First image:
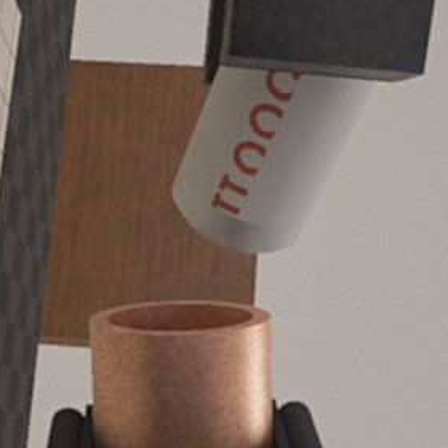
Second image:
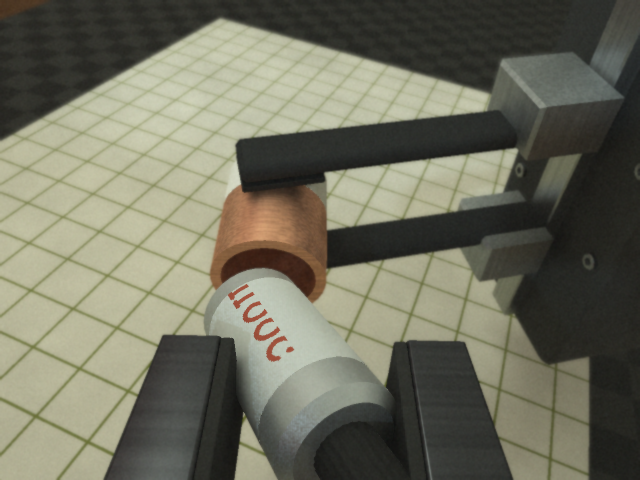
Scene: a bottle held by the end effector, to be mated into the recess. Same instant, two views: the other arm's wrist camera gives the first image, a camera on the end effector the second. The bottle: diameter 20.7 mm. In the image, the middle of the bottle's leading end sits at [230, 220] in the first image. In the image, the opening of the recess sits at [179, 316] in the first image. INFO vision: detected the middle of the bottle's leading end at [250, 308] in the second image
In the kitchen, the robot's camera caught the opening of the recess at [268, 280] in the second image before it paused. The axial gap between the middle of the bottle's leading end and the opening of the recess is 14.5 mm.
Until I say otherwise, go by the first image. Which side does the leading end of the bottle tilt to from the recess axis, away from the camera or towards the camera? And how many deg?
27° away

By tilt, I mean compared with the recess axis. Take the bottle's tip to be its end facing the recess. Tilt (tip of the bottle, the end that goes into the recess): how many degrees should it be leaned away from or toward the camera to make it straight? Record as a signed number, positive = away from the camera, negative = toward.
-27°

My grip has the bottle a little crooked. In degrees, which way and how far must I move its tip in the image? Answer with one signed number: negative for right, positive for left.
-21°

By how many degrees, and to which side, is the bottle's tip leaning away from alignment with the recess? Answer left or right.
21 degrees, left

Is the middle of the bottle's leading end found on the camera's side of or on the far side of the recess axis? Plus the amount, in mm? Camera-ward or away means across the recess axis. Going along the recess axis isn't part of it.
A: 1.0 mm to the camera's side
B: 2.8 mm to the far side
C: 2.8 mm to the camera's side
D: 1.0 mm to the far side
B

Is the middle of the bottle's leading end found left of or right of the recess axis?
Right

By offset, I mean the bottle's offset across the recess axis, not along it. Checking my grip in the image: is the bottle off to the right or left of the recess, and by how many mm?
Right, 8.2 mm
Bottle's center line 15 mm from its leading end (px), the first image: [268, 137]
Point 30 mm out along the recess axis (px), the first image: [175, 119]
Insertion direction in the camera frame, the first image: [0.03, 0.99, 0.13]
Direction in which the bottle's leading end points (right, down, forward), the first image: [-0.32, 0.77, 0.55]
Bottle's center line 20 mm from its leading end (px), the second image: [287, 363]
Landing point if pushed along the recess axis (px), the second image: [256, 256]
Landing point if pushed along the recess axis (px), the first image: [232, 312]
